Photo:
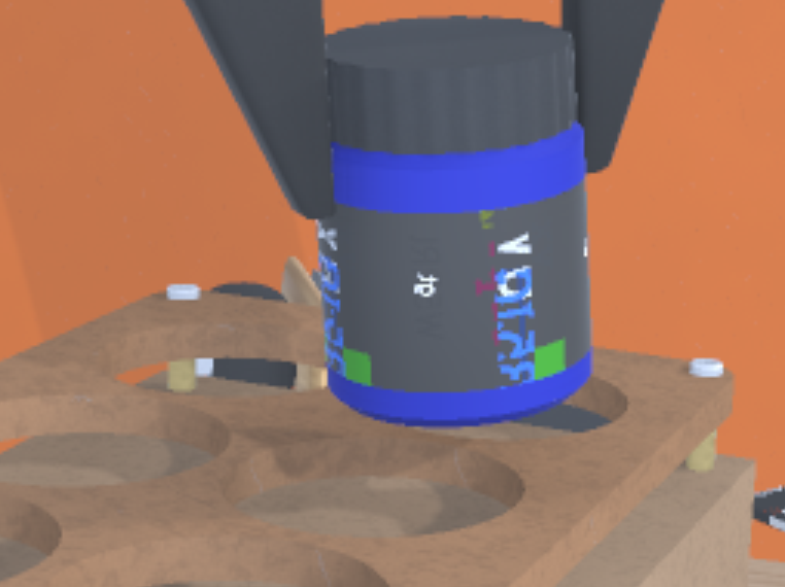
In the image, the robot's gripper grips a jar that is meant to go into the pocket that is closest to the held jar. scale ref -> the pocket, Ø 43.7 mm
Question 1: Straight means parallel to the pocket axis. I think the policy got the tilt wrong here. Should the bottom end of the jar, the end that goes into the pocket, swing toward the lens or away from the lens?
toward
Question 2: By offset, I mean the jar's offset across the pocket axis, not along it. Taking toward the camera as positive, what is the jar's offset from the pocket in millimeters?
-10.3 mm
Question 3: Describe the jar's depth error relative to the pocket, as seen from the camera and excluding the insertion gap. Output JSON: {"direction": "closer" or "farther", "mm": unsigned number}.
{"direction": "farther", "mm": 10.3}
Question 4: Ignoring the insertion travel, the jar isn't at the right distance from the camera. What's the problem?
It's too far from the camera.
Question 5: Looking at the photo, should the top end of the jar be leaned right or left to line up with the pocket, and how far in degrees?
Right, 5°
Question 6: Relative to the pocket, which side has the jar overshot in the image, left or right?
Right
